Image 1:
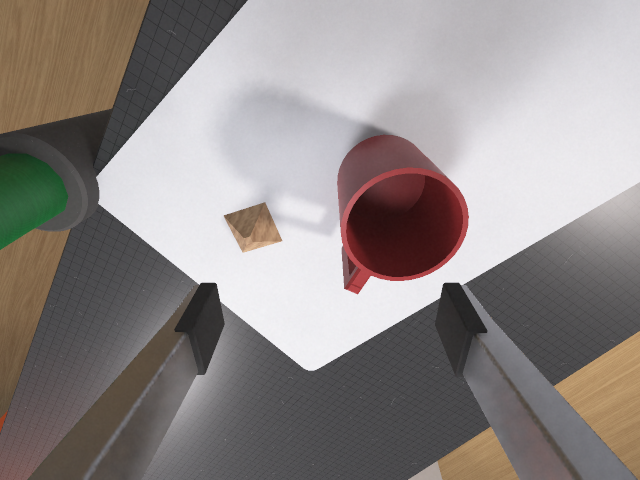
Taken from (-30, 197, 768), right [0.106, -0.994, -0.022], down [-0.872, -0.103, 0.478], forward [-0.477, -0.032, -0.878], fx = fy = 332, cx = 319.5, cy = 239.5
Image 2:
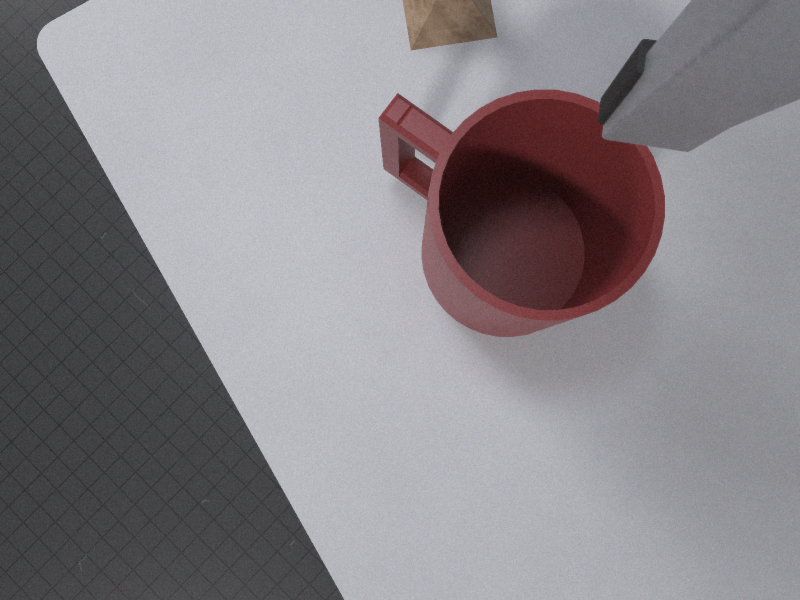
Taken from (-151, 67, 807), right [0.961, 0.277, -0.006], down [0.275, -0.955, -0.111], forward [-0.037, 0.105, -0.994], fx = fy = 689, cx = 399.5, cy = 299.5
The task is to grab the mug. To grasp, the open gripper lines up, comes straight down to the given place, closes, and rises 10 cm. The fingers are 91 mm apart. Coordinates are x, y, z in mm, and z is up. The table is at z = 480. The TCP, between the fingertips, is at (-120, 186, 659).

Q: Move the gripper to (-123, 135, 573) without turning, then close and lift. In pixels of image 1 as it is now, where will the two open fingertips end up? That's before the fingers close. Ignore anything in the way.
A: (336, 231) and (476, 230)

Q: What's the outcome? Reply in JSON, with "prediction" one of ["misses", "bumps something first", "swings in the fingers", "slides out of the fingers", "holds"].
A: {"prediction": "holds"}
